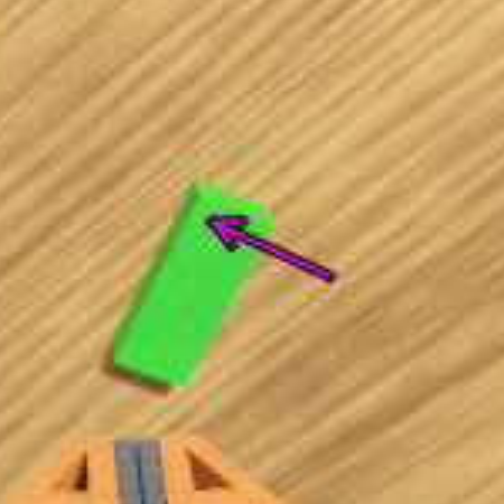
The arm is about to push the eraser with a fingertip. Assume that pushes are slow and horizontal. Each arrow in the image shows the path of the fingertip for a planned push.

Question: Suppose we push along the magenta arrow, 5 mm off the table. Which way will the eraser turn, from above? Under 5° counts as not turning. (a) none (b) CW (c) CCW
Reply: c
